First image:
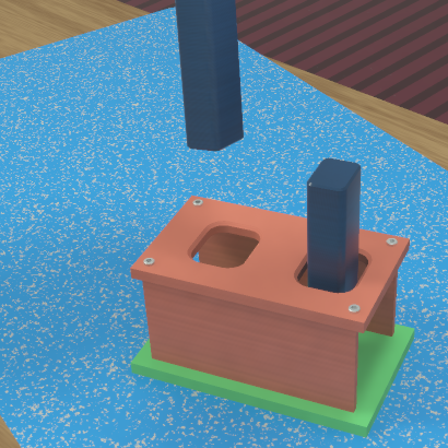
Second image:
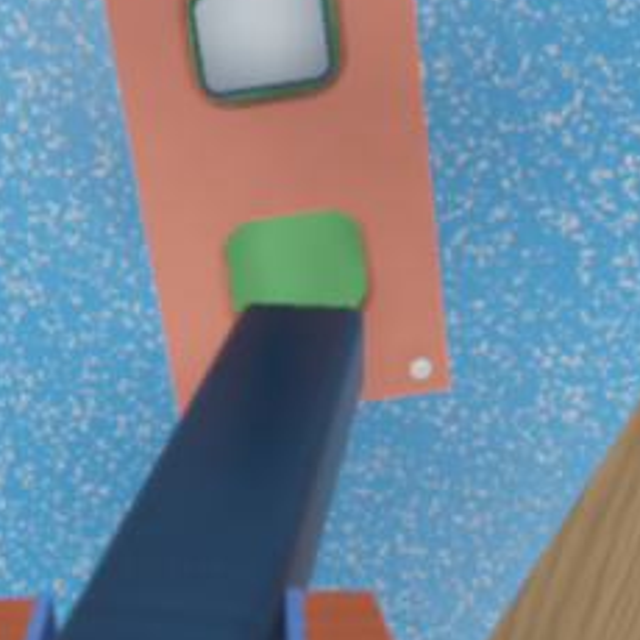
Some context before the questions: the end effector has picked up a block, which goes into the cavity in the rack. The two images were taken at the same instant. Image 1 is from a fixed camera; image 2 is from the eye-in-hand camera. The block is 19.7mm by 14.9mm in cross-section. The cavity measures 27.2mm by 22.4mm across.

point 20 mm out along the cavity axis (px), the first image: (223, 200)
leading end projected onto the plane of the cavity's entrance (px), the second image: (294, 281)
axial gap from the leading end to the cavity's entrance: 44.7 mm
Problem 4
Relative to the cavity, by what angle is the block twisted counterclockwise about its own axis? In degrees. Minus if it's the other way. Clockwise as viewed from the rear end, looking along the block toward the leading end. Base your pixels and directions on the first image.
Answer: -7
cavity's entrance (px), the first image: (225, 243)
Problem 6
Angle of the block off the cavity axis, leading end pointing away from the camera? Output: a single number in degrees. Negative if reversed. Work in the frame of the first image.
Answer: -14
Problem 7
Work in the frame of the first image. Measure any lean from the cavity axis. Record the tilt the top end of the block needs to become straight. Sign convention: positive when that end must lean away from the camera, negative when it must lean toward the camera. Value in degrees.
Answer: -14°
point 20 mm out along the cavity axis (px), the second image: (298, 297)
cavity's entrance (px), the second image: (295, 272)
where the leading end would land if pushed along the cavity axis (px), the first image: (222, 242)
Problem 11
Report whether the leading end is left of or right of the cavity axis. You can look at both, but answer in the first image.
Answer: left
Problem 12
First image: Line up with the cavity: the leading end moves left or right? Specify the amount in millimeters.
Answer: right, 1.3 mm
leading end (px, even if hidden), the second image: (302, 346)
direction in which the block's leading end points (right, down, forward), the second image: [0.21, -0.45, 0.87]
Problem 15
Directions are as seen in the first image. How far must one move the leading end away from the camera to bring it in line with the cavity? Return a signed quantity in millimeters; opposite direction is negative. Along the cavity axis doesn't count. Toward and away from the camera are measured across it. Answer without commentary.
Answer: -1.1
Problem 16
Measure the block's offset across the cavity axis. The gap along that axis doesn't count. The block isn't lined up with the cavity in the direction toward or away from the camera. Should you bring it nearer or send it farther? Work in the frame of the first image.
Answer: Nearer
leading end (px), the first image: (215, 143)
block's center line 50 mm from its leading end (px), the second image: (228, 527)
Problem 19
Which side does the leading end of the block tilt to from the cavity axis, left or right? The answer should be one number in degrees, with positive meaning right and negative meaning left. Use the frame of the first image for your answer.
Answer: 0
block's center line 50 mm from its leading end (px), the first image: (205, 5)
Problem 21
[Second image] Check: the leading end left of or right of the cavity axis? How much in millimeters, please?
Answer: left, 0.1 mm
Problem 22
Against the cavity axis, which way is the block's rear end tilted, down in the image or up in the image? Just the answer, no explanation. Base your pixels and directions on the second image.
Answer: down
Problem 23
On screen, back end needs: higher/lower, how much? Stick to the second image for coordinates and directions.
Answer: Higher, 8°
